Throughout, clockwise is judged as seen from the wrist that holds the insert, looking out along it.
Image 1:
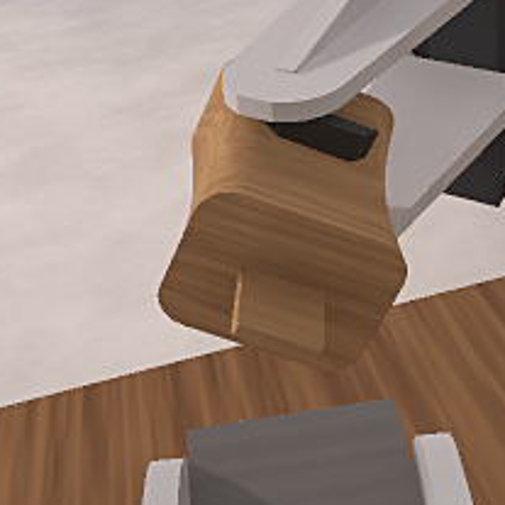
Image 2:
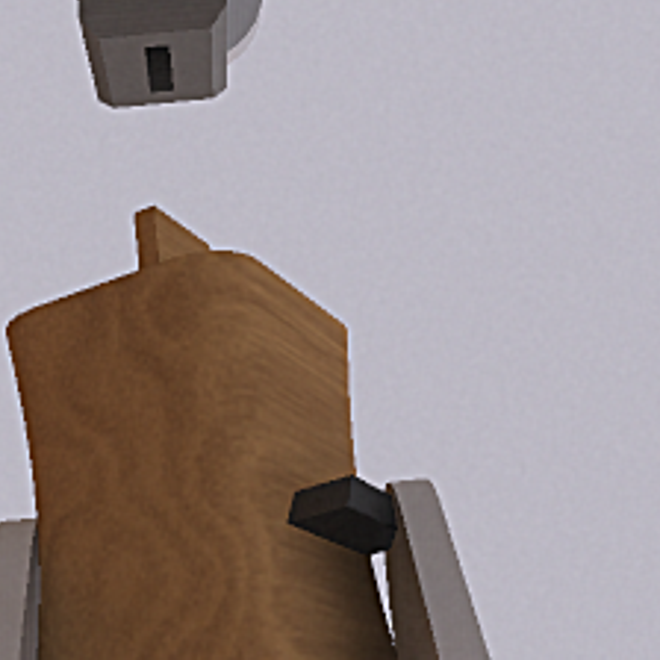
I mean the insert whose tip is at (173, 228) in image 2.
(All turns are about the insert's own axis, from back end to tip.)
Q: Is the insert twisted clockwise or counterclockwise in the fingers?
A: Counterclockwise
